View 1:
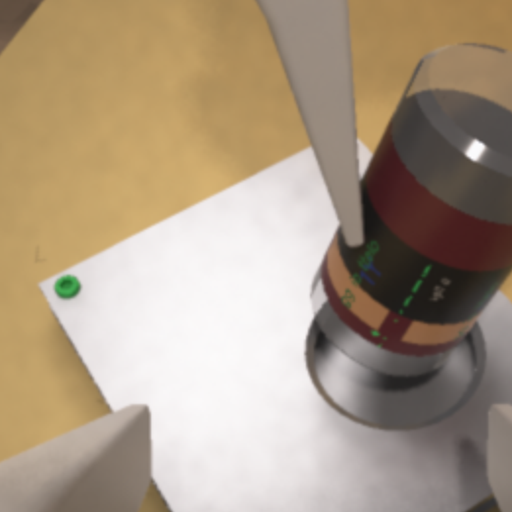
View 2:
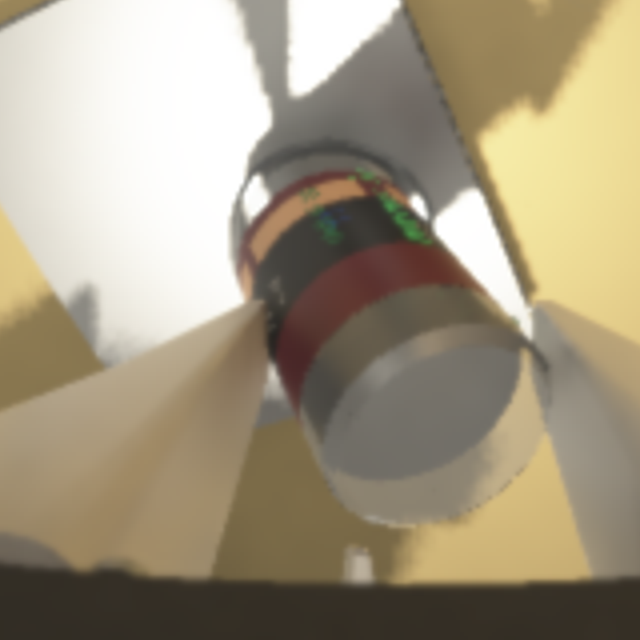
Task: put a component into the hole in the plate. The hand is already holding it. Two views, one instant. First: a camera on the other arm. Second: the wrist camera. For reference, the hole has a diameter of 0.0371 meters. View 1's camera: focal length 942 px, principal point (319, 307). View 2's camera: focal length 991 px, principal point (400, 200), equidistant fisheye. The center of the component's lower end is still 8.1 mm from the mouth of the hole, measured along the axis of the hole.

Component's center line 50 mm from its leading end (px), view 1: (479, 152)
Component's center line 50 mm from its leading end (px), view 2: (415, 389)
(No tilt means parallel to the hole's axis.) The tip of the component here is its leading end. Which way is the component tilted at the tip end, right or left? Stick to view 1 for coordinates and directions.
Left
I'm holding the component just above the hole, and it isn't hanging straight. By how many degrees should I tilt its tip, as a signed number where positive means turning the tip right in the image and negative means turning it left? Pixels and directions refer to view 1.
19.5°
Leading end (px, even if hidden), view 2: (317, 235)
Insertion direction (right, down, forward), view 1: [0.04, 0.55, 0.83]
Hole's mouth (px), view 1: (394, 348)
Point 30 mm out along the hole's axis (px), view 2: (321, 322)
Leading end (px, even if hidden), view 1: (382, 315)
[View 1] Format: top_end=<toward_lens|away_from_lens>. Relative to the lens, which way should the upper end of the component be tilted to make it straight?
top_end=toward_lens
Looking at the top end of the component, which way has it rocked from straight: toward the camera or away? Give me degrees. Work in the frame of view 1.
Away from the camera, 7.2°
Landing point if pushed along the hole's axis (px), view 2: (320, 214)
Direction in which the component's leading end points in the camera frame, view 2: [-0.35, -0.42, 0.84]
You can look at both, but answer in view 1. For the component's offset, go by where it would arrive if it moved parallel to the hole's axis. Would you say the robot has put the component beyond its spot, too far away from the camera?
Yes
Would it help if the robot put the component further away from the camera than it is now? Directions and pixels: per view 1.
No
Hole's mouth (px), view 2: (331, 234)
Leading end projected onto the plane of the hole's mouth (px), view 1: (381, 334)
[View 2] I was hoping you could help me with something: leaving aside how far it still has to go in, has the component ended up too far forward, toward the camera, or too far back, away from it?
forward
